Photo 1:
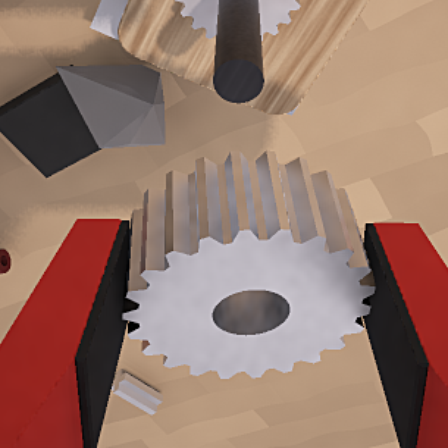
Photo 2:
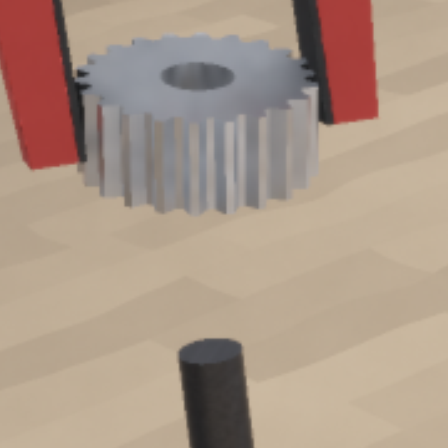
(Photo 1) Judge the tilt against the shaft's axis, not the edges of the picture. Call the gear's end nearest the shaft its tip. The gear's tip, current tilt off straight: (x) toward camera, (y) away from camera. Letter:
x
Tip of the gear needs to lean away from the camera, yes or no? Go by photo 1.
Yes
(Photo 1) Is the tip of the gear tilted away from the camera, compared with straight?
No
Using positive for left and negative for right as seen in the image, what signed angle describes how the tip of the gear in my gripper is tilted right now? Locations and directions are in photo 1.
5°
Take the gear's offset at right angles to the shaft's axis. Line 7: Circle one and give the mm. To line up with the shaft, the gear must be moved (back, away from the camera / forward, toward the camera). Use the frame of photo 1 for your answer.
Forward, toward the camera, 7.7 mm
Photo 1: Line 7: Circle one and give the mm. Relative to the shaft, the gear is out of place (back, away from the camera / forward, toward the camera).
Back, away from the camera, 7.7 mm
